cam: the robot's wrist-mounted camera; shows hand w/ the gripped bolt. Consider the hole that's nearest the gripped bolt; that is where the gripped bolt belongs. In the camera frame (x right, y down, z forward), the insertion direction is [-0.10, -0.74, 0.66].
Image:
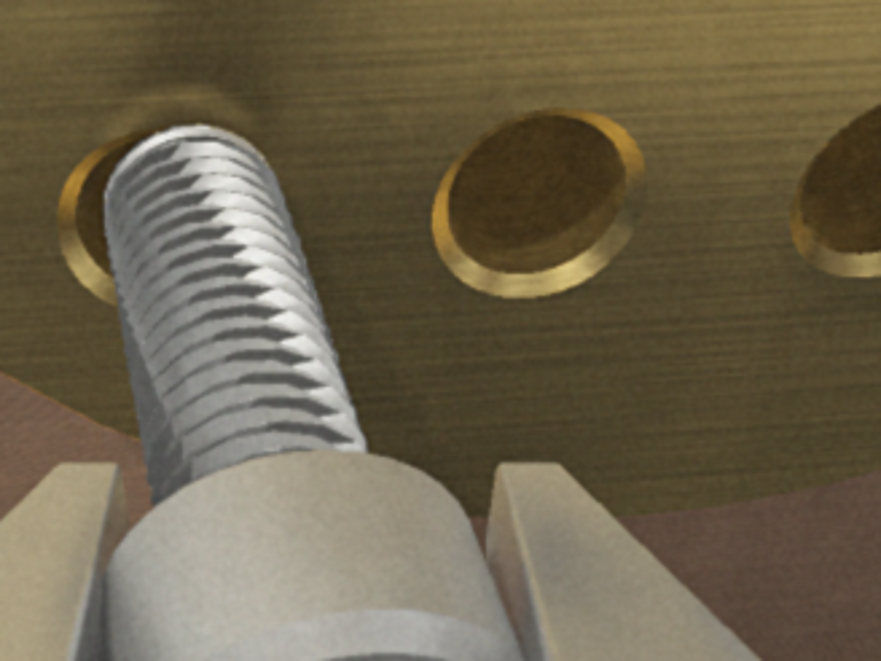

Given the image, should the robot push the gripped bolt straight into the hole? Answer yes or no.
No. Swing the gripped bolt's tail end 6° left, pivoting on its tip. Shift the gripped bolt 3 mm left and 5 mm away from the camera. Then guide it straight in.

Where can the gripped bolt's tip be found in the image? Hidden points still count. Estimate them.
(191, 203)

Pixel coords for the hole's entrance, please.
(169, 229)

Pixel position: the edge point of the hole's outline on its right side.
(261, 226)

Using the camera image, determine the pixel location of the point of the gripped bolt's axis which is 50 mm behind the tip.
(272, 520)

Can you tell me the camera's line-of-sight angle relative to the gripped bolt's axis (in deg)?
32°

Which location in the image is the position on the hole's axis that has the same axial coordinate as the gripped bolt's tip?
(169, 242)

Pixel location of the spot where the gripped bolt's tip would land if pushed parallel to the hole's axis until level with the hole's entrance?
(190, 190)

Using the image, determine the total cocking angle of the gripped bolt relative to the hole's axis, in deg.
6°
